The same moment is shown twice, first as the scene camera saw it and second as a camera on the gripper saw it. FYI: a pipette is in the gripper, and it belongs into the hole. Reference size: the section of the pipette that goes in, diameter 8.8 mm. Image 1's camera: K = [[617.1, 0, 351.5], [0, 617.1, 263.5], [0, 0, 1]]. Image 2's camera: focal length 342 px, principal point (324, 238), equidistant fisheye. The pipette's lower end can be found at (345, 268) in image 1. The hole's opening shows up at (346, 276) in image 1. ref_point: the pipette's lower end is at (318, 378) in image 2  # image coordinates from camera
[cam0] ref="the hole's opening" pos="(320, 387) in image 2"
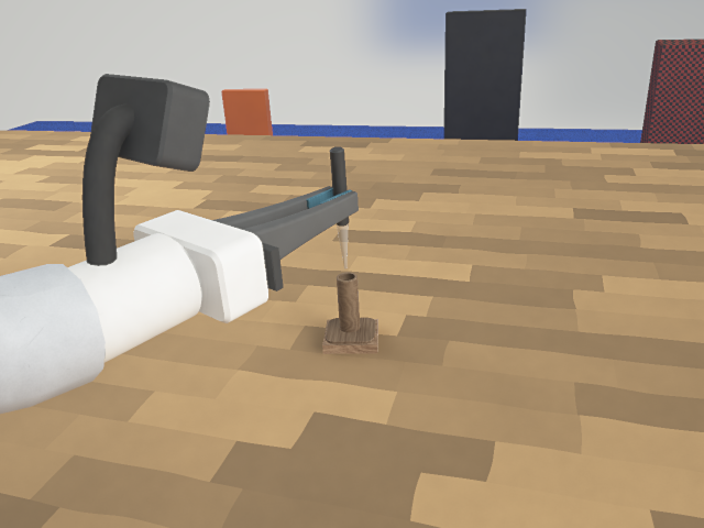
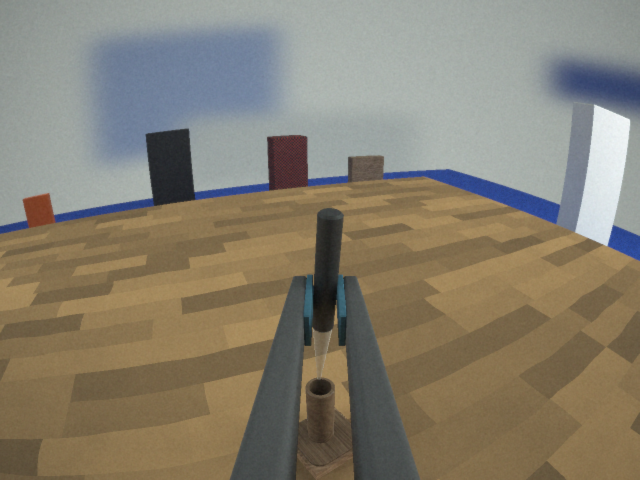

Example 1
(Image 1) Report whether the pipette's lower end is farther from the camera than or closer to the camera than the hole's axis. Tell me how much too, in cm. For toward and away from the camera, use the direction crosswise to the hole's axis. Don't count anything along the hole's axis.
0.03 cm farther
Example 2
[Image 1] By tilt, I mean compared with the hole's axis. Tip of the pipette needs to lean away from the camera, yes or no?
No
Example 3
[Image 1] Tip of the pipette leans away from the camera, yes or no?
Yes
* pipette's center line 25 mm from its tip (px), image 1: (343, 238)
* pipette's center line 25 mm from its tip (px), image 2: (321, 344)
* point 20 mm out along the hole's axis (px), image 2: (319, 359)
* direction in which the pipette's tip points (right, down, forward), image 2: [-0.06, 0.89, 0.45]
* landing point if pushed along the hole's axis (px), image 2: (319, 387)
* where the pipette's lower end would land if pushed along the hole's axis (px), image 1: (346, 276)
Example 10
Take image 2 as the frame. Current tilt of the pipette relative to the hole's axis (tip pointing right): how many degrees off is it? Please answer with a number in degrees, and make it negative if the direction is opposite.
-3
